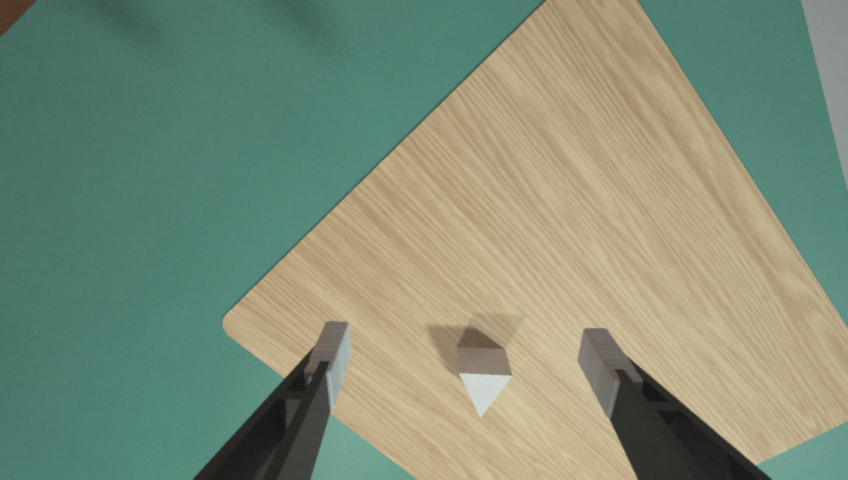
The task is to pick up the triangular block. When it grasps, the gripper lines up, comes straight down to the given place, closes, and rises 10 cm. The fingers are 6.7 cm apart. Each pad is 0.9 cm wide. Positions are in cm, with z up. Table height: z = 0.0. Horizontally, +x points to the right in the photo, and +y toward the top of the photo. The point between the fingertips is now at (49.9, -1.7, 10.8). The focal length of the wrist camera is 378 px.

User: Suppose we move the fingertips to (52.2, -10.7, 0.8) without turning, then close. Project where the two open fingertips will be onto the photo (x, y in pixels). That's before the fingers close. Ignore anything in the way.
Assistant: (430, 361) and (538, 365)

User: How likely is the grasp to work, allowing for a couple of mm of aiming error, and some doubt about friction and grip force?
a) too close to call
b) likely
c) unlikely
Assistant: b
